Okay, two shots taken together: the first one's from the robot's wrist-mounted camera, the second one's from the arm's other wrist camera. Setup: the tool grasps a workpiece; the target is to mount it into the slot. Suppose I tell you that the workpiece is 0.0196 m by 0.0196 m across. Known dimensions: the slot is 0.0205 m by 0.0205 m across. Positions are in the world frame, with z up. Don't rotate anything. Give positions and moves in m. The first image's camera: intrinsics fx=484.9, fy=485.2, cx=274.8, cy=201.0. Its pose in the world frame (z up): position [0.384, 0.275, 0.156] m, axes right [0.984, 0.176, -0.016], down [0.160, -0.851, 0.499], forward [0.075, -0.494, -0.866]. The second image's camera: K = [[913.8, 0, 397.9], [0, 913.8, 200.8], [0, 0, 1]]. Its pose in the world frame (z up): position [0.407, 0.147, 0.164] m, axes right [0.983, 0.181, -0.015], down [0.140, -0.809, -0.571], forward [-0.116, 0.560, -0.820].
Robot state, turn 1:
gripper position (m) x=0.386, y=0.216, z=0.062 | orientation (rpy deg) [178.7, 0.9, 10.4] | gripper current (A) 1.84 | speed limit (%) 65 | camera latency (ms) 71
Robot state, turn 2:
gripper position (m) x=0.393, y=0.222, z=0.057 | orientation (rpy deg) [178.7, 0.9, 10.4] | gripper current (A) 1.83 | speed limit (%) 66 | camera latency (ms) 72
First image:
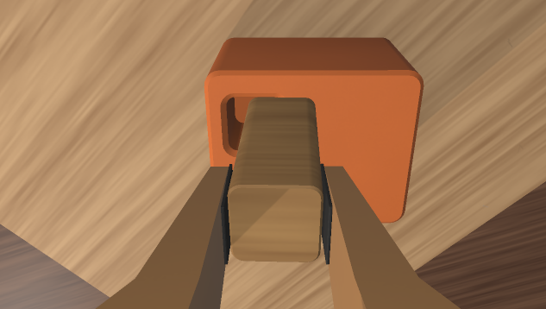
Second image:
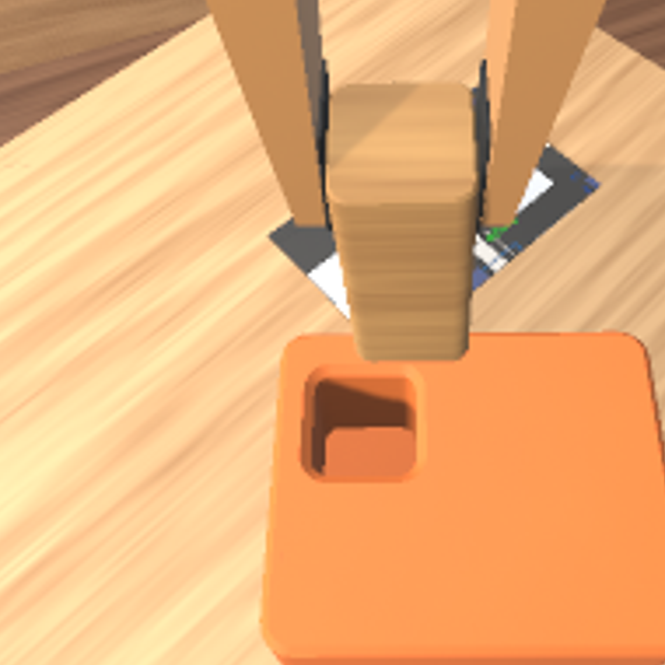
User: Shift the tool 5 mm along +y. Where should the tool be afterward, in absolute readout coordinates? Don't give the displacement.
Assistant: x=0.393, y=0.227, z=0.057
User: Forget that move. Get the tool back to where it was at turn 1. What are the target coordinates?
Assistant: x=0.386, y=0.216, z=0.062
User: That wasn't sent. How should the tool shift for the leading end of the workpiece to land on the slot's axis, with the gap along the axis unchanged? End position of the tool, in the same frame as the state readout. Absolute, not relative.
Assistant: x=0.385, y=0.211, z=0.057
